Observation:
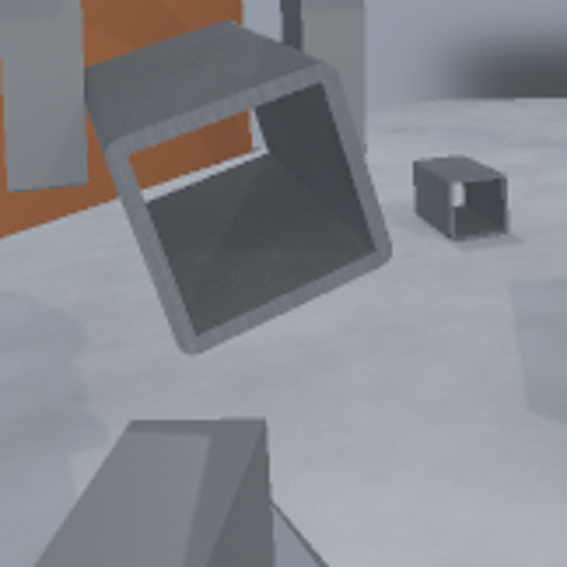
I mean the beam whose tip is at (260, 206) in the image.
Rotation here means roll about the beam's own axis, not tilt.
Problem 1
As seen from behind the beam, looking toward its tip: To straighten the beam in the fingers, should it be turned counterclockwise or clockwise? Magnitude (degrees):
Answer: 17° counterclockwise
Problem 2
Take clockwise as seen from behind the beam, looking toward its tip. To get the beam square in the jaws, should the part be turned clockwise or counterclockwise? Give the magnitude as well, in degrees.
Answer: 17° counterclockwise
